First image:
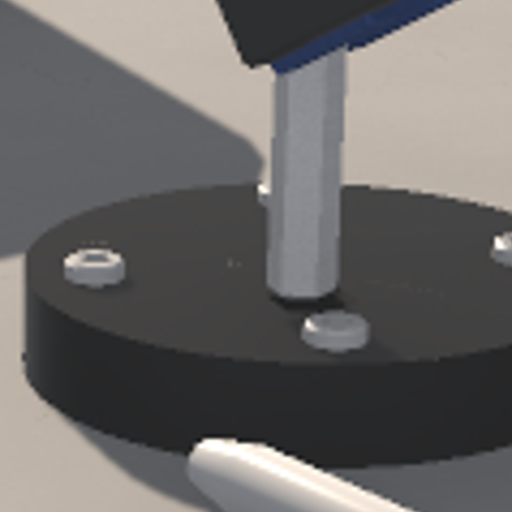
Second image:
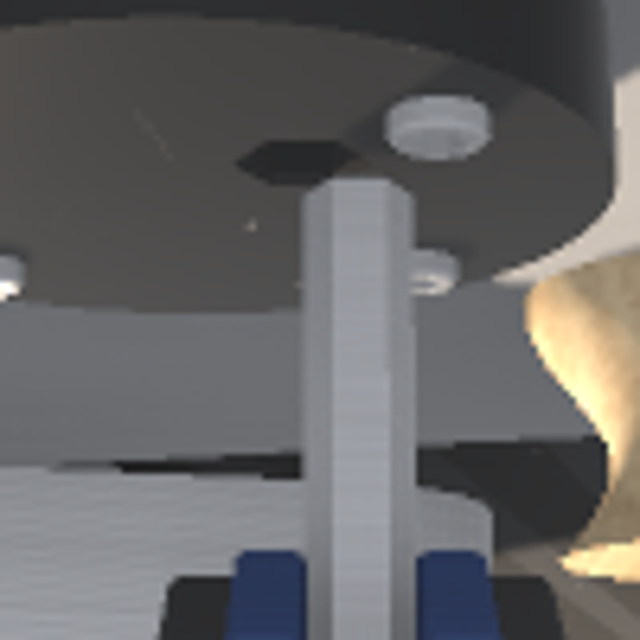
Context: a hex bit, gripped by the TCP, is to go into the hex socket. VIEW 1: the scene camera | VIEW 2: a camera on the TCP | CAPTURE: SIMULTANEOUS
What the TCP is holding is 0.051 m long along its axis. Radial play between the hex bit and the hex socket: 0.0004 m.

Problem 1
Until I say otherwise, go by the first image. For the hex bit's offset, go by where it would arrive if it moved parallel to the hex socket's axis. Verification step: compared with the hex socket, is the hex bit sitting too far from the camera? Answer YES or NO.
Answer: NO

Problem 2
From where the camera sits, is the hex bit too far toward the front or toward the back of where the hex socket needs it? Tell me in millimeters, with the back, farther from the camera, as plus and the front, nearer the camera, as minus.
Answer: -3.9 mm

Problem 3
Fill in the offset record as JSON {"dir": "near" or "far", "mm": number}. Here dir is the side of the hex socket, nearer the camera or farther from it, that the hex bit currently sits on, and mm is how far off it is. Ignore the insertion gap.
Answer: {"dir": "near", "mm": 3.9}

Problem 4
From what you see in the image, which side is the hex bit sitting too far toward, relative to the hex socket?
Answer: The left

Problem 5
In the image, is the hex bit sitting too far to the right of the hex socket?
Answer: No

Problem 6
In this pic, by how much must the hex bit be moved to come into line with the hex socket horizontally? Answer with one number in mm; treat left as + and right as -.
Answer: -1.4 mm
